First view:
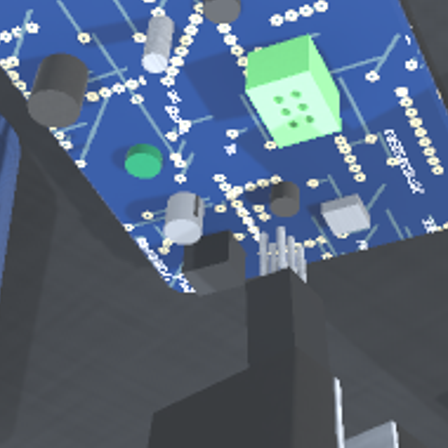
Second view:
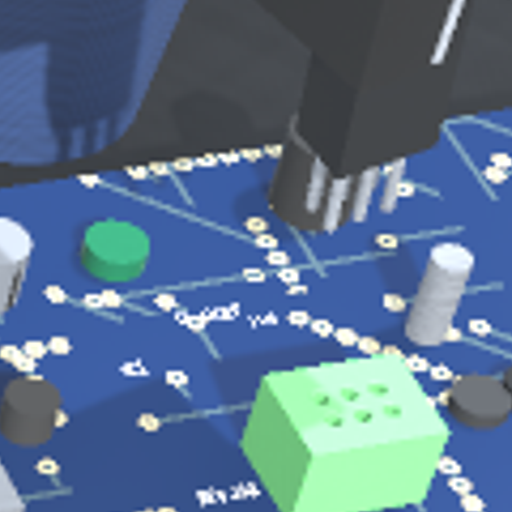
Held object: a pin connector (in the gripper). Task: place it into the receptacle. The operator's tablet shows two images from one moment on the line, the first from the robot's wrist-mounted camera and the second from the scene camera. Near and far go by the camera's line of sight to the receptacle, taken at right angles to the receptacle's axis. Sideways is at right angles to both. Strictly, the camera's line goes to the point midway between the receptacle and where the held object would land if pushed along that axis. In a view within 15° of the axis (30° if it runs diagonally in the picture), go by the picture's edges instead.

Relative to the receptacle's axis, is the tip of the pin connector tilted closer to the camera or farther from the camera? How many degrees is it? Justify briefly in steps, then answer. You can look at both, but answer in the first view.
Tip at (281, 241)
10 mm back along its center line: (286, 311)
If it were straight, that would be at (280, 307)
The difference has a component of 4.5 px farther from the camera
At about 5.12 px/mm, that's 4.5 / 5.12 = 0.9 mm
Its rear end leans asin(0.9 / 10) = 5° that way, so its tip points closer to the camera
Answer: 5° closer
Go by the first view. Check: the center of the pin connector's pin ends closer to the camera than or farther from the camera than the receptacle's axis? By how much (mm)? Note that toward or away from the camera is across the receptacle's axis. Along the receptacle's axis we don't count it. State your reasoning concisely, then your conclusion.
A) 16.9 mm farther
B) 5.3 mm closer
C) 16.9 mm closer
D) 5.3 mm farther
The first view: tip at (281, 241), receptacle at (293, 110)
The second view: tip at (349, 206), receptacle at (355, 403)
Let g be the gap along the axis, d the offset away from the first view's camera, and s the offset to the right in the first view
s ≈ -1.5 mm
In the first view it looks 16.6 mm out along the axis: 0.68 g + 0.73 d + 0.01 s = 16.6
In the second view it looks 14.2 mm out along the axis: 0.76 g - 0.18 d - 0.63 s = 14.2
Solving: g = 18.7 mm, d = 5.3 mm
Answer: D
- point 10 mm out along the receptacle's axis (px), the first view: (293, 162)
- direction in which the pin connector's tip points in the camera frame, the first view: [-0.04, -0.67, 0.74]
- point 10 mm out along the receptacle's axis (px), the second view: (388, 311)
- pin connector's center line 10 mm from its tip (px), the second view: (372, 110)
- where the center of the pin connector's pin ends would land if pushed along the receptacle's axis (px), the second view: (289, 383)
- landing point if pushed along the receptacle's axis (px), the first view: (283, 137)
